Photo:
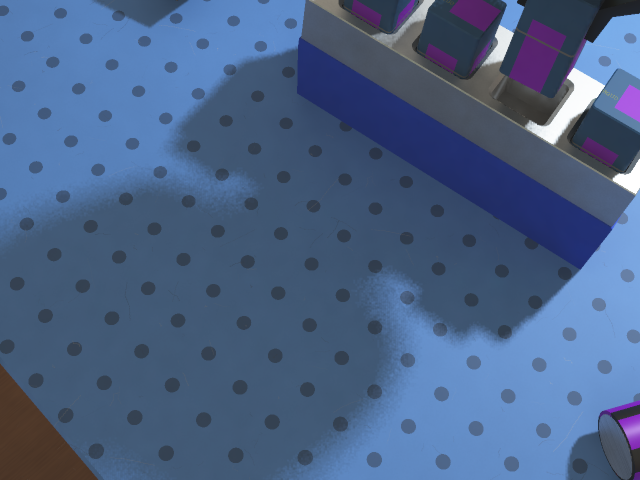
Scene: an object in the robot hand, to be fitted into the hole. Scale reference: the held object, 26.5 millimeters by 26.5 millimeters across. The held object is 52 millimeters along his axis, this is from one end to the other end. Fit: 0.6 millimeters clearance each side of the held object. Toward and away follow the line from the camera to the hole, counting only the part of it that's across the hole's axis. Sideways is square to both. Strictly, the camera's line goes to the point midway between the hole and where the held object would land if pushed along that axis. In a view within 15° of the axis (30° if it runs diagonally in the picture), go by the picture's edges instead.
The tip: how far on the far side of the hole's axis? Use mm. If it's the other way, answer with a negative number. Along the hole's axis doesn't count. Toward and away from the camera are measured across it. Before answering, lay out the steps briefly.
Tip at (536, 68), hole at (531, 88)
Gap along the axis ≈ 12.8 mm
Pushed straight in, it lands at (528, 86)
Its miss has a component of 0.6 px farther from the camera
Scale that way ≈ 1.73 px/mm
Offset = 0.6 / 1.73 = 0.3 mm
Final answer: 0.3

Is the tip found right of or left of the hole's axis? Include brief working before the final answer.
Tip at (536, 68), hole at (531, 88)
Gap along the axis ≈ 12.8 mm
Pushed straight in, it lands at (528, 86)
Its miss has a component of 4.1 px left
Scale that way ≈ 2.25 px/mm
Offset = 4.1 / 2.25 = 1.8 mm
Final answer: left

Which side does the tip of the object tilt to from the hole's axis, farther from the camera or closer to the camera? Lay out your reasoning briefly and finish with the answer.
If it were straight, the object would be seen about 42° from end-on
It's seen about 49° from end-on
Its rear end leans 49 - 42 = 7° farther from the camera, so its tip points closer to the camera
Final answer: closer

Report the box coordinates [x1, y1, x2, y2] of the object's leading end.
[499, 40, 573, 99]

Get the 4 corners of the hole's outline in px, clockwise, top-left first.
(519, 54), (572, 85), (544, 124), (490, 92)

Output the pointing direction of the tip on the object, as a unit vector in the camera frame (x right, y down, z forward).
[-0.14, 0.57, 0.81]

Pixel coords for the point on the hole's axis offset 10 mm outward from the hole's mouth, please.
(538, 75)

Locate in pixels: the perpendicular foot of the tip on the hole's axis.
(540, 71)

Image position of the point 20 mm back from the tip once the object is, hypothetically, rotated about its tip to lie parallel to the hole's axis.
(550, 39)
